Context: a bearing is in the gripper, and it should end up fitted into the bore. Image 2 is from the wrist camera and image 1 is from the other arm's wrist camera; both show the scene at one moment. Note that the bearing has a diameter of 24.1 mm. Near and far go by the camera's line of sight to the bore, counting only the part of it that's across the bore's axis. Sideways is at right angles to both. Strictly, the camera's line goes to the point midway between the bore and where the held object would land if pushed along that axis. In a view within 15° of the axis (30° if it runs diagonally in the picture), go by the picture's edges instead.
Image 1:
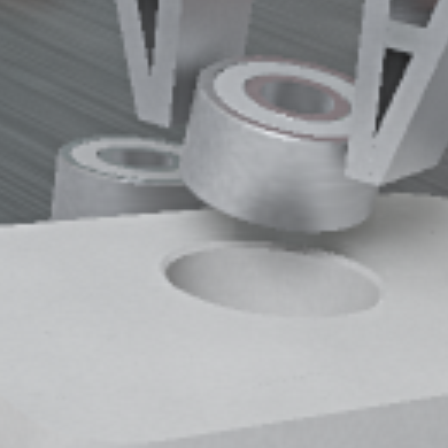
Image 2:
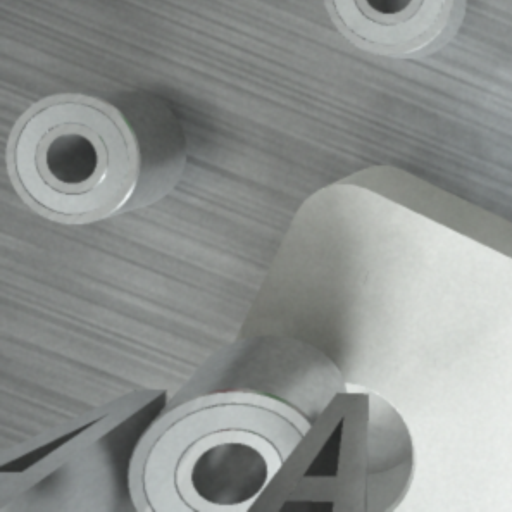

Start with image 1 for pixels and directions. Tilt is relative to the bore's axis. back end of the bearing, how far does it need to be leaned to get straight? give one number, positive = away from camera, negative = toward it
+9.2°
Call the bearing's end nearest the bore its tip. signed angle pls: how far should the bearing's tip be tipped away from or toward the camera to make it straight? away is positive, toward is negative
-9.2°
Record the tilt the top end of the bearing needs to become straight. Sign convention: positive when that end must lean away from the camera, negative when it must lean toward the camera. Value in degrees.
9.2°
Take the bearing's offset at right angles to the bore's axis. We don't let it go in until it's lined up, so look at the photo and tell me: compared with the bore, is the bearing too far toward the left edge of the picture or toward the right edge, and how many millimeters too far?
Toward the left edge, 1.1 mm
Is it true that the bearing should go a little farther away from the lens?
No
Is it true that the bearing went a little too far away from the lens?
Yes
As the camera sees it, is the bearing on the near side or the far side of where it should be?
the far side
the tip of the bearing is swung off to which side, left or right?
left
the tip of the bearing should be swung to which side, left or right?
right
